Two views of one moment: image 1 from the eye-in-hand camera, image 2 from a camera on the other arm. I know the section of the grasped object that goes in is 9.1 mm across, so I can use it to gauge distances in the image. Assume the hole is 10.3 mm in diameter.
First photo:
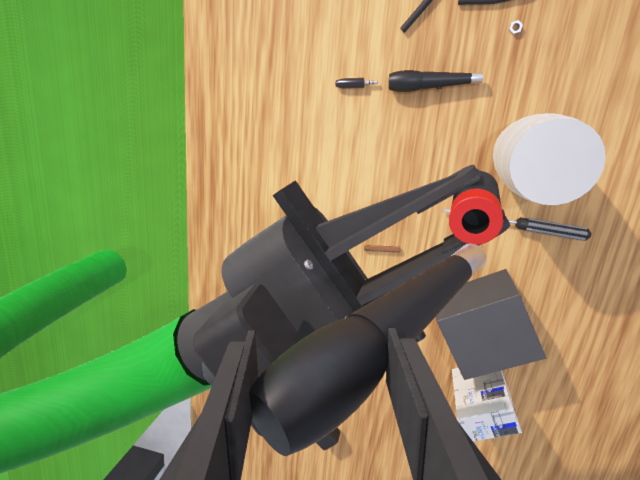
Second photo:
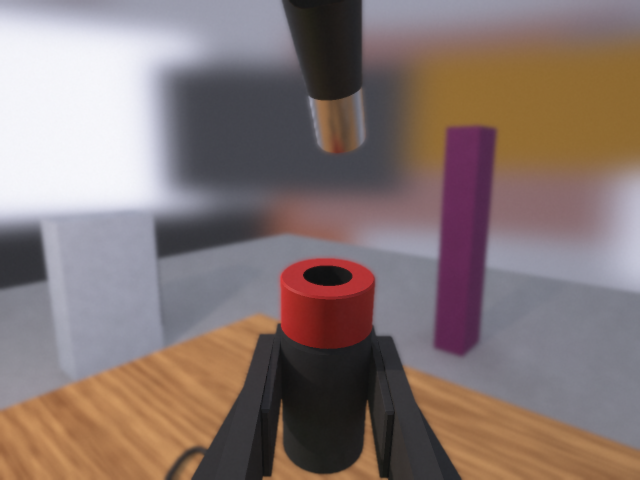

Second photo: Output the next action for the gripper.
Swing the grasped object's rear end 8.9 degrees right and 26.0 degrees away from the camera, pivoting on its tip. Shift the grasped object 1.9 mm left and 1.1 mm away from the camera. Then push it straight in.
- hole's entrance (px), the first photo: (475, 221)
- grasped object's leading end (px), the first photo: (474, 255)
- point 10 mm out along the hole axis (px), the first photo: (475, 230)
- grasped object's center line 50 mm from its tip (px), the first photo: (379, 332)
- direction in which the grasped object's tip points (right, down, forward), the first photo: [0.72, -0.38, 0.58]
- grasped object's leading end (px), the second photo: (341, 139)
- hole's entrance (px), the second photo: (327, 275)
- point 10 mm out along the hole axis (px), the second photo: (329, 229)
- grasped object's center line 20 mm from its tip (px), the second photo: (325, 23)
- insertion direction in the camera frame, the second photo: [-0.02, 0.94, 0.34]
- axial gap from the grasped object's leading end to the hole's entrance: 27.7 mm
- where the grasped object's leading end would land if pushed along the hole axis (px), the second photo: (336, 277)
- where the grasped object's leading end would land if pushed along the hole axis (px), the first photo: (474, 226)

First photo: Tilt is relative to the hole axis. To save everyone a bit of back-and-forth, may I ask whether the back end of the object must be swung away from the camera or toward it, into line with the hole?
Toward

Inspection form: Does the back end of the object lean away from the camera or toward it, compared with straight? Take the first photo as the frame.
The back end leans 4.2° away from the camera.
